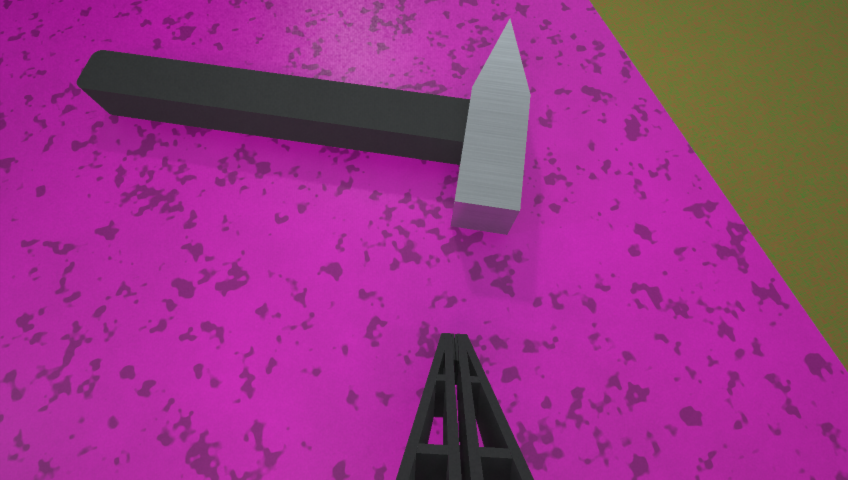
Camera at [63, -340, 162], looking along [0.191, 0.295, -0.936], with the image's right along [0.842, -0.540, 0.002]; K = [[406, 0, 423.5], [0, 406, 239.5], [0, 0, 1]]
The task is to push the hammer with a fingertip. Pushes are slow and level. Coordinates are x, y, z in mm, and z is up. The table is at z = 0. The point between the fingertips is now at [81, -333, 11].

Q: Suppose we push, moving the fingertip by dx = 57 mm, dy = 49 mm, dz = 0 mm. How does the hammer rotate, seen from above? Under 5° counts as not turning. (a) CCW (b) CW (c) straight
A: a

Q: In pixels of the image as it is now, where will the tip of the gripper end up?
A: [500, 169]

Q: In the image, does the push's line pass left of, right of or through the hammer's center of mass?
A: Right of it

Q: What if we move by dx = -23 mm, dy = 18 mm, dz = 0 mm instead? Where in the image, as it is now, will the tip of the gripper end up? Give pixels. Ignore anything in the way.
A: [373, 337]

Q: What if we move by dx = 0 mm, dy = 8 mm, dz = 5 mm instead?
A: [441, 325]
